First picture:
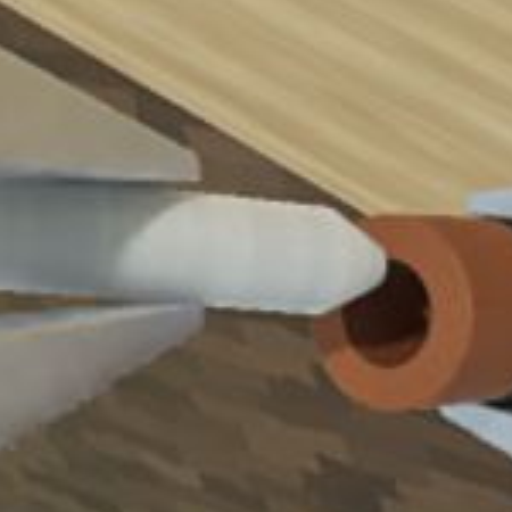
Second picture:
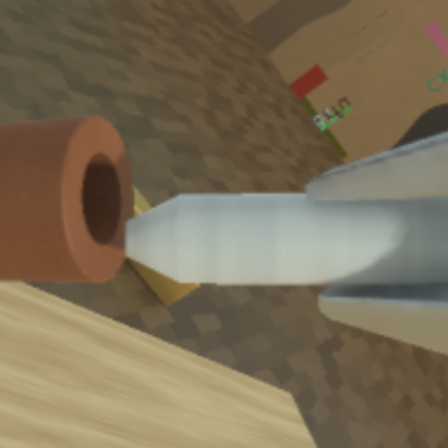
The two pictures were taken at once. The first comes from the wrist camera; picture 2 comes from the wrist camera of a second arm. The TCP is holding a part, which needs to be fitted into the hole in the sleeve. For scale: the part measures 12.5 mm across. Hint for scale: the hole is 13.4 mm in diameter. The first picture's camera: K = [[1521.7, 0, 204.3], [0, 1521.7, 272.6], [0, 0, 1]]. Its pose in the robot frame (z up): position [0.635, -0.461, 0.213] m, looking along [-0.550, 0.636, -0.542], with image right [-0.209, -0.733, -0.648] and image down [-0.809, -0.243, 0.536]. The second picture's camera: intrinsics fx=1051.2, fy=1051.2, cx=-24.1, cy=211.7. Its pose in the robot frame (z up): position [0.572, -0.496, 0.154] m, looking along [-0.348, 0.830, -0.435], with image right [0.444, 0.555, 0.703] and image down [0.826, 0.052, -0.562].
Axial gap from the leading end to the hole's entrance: 4 mm
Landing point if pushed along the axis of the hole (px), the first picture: (392, 265)
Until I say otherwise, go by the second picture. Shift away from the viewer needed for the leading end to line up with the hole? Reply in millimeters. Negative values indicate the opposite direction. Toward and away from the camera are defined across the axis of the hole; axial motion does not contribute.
0
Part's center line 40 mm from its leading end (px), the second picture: (427, 238)
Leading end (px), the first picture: (374, 265)
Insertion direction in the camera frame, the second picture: [-0.85, 0.02, 0.52]
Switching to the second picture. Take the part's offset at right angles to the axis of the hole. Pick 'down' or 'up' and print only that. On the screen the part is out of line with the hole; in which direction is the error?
down
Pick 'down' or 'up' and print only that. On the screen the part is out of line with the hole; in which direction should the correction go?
up
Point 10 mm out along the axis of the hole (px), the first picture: (334, 314)
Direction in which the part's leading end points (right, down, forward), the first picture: [0.88, 0.08, 0.46]
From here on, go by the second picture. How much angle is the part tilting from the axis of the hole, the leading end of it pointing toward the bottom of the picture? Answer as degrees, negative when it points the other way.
-1
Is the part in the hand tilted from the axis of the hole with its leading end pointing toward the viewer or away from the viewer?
Toward
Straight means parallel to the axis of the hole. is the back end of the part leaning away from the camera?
yes
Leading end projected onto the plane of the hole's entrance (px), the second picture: (103, 239)
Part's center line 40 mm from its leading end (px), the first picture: (61, 235)
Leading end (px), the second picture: (126, 238)
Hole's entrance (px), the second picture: (102, 199)
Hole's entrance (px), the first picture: (385, 312)
